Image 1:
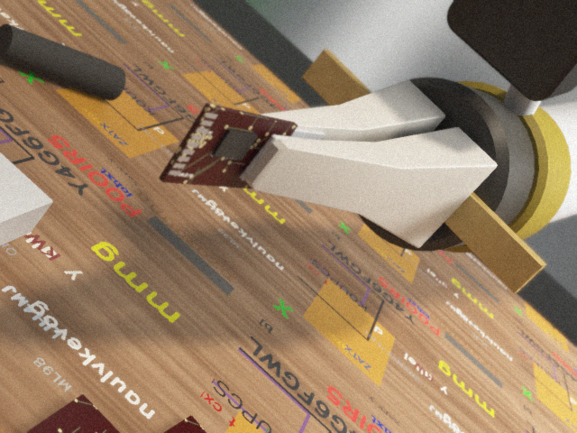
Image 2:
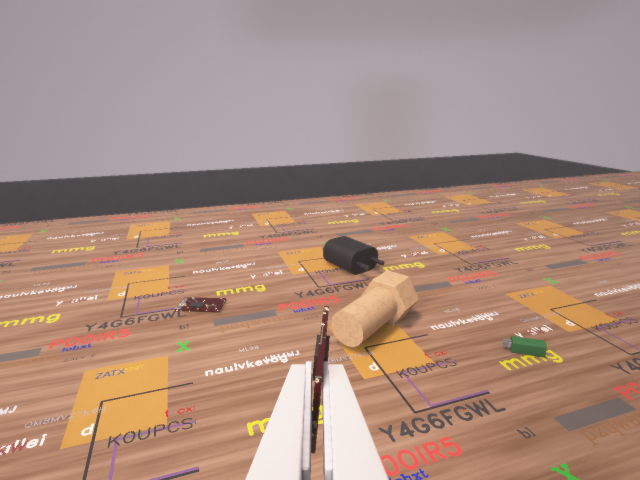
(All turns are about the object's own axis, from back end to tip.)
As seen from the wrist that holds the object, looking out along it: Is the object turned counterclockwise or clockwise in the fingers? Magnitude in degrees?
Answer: 4° clockwise
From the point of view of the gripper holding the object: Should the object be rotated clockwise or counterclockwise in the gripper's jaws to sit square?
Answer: counterclockwise
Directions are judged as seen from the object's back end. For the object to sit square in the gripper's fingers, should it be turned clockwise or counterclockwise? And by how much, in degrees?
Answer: 4° counterclockwise
